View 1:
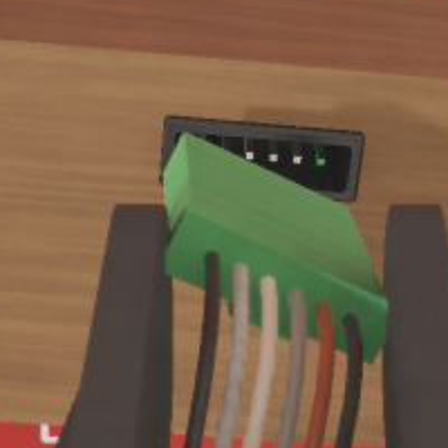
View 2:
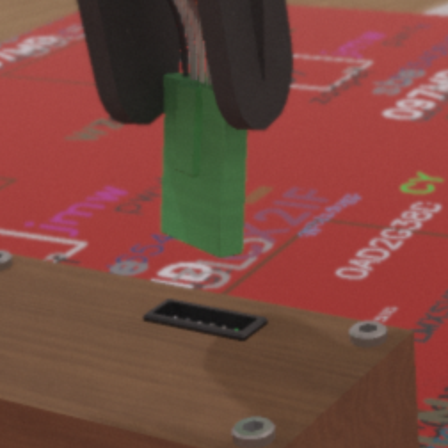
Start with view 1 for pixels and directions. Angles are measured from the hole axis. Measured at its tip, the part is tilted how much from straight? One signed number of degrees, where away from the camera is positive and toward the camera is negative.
+8.2°
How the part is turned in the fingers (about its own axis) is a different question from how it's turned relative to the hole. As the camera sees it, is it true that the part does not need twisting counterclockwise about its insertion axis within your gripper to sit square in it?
No
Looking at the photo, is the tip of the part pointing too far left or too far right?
It's pointing too far left.
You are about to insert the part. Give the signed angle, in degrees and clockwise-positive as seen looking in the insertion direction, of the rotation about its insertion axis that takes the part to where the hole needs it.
-21.3°
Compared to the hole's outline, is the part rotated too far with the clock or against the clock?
with
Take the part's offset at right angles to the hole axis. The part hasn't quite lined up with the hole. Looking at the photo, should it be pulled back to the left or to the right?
It should be pulled back to the right.
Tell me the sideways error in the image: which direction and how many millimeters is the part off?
Left, 0.7 mm
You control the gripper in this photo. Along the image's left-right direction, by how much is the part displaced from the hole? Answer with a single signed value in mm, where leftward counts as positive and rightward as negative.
+0.7 mm
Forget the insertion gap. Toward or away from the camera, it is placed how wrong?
Too much toward the camera
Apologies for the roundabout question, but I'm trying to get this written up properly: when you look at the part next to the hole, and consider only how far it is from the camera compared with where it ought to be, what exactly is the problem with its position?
It's too close to the camera
